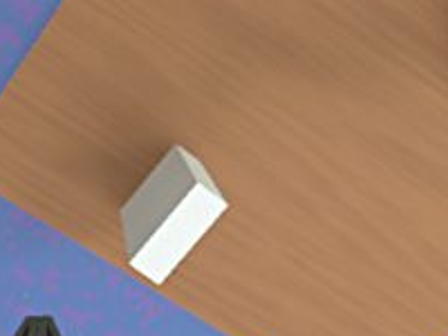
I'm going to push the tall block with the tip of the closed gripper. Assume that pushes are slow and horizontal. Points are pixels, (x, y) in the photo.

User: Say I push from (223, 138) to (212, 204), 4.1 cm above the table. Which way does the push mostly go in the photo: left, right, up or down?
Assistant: down

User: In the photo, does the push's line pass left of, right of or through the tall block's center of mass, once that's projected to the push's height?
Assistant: Right of it

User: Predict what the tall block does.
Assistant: It slides, and turns clockwise by about 20° (seen from above).
